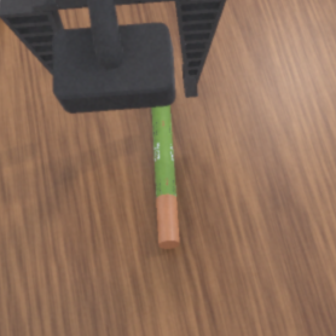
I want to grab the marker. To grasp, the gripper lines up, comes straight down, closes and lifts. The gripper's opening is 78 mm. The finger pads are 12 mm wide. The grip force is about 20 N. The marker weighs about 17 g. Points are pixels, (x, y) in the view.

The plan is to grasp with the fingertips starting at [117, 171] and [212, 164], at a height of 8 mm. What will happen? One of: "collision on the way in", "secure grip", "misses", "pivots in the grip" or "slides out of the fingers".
secure grip
